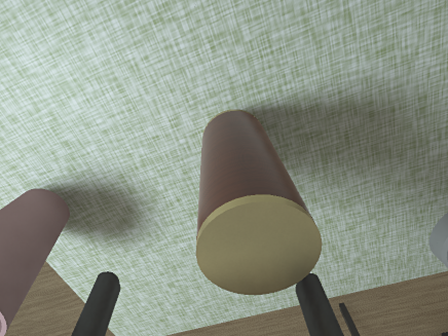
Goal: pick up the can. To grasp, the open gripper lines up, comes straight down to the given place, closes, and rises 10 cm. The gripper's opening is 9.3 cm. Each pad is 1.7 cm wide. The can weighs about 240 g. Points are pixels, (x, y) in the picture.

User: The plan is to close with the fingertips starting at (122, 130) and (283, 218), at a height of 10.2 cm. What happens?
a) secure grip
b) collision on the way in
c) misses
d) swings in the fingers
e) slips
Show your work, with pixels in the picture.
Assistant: Way in: a finger hits the can at (319, 257).
Answer: b
